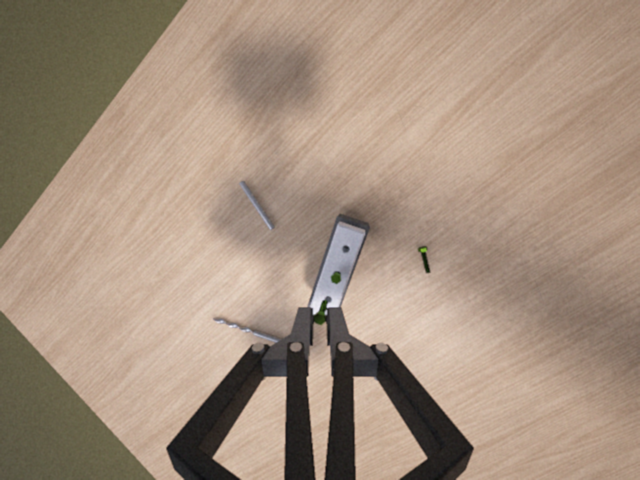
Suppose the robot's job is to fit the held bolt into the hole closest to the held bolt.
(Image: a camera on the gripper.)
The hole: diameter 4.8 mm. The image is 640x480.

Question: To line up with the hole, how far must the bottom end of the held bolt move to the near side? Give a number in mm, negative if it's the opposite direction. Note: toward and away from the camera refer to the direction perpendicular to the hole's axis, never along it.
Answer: -5.4

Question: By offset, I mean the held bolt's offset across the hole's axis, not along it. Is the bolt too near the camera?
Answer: Yes

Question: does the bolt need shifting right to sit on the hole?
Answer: yes

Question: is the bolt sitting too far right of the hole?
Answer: no

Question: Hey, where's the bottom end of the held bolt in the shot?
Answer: (324, 302)

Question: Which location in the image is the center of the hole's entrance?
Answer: (328, 299)

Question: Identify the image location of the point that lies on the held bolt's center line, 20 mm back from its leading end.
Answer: (319, 318)

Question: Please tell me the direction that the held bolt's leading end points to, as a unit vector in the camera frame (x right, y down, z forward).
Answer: [0.15, -0.17, 0.97]

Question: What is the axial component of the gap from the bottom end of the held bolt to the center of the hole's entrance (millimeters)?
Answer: 17.1 mm

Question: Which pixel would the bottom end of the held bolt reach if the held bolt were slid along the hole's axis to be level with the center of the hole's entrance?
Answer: (328, 291)

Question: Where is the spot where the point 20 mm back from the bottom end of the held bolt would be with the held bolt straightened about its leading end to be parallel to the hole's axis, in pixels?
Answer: (319, 318)

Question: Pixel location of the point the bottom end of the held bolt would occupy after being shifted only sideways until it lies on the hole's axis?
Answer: (325, 311)

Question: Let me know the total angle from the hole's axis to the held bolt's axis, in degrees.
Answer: 0.0 degrees
